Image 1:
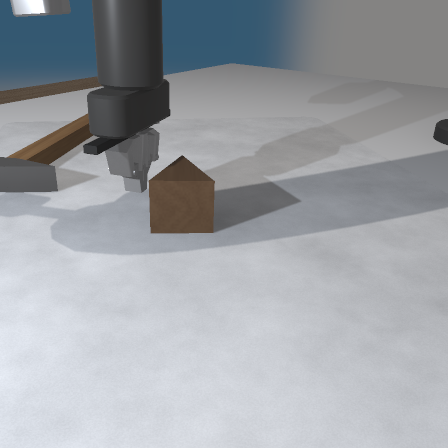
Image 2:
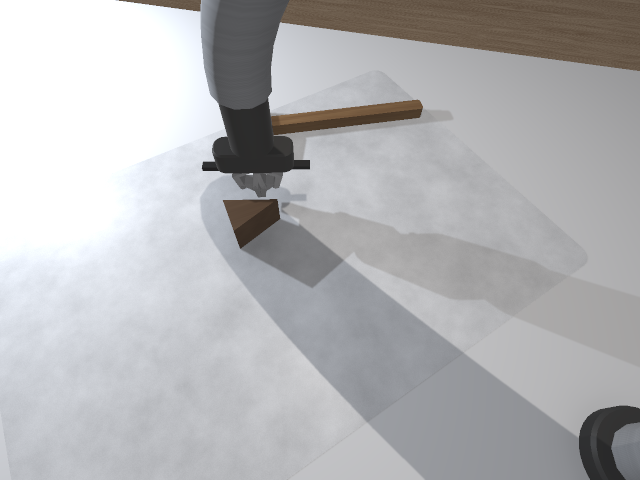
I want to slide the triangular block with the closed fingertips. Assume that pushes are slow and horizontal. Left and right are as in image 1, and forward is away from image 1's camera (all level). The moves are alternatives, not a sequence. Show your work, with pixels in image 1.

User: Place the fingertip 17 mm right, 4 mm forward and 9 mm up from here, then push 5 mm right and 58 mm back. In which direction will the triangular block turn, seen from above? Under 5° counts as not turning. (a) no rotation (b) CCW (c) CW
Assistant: Center of mass: (182, 197)
Path: (157, 178) to (153, 207)
Looking along the push, its line passes 20 mm right of the center of mass.
Pushing on the right turns it counterclockwise.
Answer: b

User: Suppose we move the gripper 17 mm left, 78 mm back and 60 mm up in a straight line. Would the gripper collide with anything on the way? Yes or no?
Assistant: Path of the gripper's tip: (136, 189) to (82, 145)
Height above the table: 15 mm to 74 mm
Nothing is in the way.
Answer: No

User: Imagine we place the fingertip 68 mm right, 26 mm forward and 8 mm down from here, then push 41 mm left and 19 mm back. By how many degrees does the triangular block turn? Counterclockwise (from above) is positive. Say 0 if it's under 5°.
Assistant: Center of mass: (182, 197)
Path: (218, 189) to (170, 196)
Looking along the push, its line passes 36 mm right of the center of mass.
Pushing on the right turns it counterclockwise.
Answer: 53
